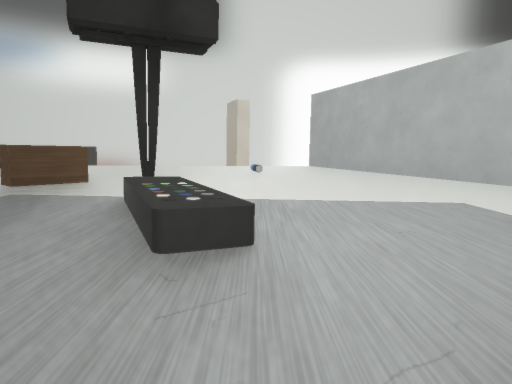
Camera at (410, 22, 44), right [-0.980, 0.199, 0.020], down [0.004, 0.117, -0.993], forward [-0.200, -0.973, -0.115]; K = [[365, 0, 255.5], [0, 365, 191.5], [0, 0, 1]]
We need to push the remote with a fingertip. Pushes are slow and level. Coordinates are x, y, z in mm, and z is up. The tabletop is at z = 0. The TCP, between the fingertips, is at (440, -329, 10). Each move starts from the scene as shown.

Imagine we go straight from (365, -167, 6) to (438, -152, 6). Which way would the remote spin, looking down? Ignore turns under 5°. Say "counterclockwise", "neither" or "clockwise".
clockwise

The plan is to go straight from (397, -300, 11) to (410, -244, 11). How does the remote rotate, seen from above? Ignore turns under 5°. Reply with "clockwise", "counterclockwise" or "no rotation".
counterclockwise

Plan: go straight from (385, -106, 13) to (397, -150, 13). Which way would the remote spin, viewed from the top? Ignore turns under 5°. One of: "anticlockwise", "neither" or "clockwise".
neither

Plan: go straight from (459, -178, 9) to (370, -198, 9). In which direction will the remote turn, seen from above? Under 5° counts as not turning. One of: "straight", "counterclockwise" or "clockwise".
counterclockwise

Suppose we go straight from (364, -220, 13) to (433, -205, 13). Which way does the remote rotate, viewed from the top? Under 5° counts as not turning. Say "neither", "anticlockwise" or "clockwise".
clockwise

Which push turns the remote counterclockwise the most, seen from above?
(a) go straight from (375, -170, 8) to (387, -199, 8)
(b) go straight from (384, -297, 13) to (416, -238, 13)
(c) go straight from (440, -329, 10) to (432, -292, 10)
(b)

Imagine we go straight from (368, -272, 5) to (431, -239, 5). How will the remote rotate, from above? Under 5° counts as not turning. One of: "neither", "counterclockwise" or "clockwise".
counterclockwise

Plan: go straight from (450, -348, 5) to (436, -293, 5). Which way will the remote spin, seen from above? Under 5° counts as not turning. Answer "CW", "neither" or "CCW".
neither

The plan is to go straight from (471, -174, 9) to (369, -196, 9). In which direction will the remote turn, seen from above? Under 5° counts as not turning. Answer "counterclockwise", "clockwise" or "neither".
counterclockwise

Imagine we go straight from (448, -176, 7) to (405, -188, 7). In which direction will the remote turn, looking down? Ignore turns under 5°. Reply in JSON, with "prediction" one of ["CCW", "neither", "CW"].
{"prediction": "CCW"}
